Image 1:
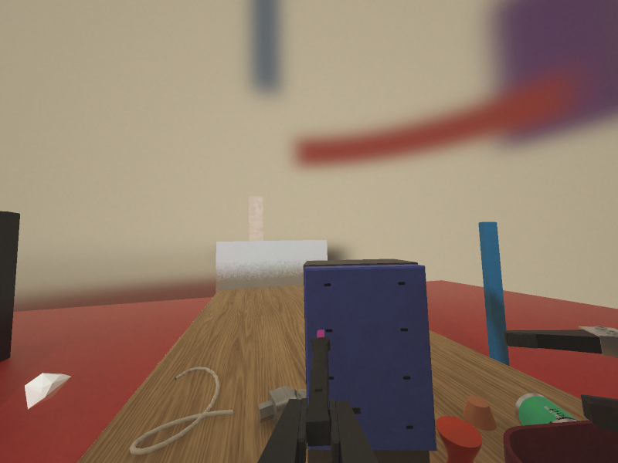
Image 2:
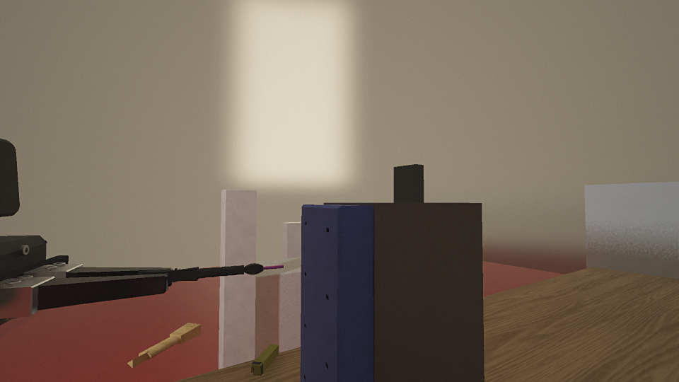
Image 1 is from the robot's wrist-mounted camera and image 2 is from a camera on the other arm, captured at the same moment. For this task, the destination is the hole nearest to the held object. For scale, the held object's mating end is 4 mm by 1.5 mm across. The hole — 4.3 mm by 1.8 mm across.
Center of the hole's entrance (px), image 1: x=328, y=330
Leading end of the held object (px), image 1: x=320, y=331
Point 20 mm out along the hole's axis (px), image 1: x=330, y=345
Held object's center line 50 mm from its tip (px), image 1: x=319, y=392
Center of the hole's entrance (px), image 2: x=305, y=274
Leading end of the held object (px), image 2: x=283, y=266
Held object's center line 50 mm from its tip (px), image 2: x=182, y=274
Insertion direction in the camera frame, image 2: [0.95, 0.01, 0.30]
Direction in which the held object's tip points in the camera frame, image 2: [0.96, -0.02, 0.28]
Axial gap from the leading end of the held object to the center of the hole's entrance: 11 mm
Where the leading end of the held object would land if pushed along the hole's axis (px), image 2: x=303, y=265
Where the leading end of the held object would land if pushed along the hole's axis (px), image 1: x=320, y=324
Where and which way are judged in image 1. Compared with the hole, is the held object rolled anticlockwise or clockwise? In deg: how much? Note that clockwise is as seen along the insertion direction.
Hard to tell from this view: probably between 27 degrees clockwise and 9 degrees anticlockwise. I'd look again from closer, or from another side.
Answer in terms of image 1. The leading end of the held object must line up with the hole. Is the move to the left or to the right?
Right
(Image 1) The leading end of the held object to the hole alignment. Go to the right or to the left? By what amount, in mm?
Right, 5 mm
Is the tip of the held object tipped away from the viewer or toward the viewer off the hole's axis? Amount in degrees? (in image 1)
Toward, 2 degrees
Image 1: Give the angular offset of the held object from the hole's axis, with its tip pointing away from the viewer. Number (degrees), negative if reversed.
-2
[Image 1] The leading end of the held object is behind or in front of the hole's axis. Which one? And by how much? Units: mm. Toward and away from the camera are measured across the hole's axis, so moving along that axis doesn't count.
In front, 4 mm
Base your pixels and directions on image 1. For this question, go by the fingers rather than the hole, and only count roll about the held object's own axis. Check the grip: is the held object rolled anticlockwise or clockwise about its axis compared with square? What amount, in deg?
Can't tell exactly from this view: somewhere between 2 degrees clockwise and 33 degrees anticlockwise. I'd look again from closer, or from another side.
